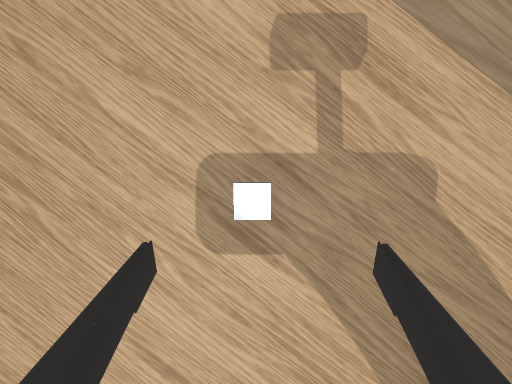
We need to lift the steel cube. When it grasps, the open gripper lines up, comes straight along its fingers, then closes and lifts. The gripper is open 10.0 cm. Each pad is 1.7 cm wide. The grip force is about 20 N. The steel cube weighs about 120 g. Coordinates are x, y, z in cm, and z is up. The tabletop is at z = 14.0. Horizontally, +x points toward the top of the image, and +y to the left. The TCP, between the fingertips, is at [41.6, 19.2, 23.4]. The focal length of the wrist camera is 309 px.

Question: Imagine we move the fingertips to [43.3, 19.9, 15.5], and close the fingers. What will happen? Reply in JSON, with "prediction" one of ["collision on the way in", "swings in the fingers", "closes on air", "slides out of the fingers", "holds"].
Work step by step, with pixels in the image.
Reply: Open fingertips: [183, 202] and [324, 203]
Their height above the table: 1.5 cm
Way in: clear.
The fingers overlap it by 1.3 cm from their tips.
Width at the pads: 2.4 cm
Once gripped, the pads press on it head-on.
Weight: about 120 g
Center of mass: [252, 200]
The pads can hold that.
Answer: {"prediction": "holds"}

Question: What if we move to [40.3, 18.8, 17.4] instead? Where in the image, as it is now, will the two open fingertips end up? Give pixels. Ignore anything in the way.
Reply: [193, 250] and [347, 251]

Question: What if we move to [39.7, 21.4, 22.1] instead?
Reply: [121, 285] and [319, 287]
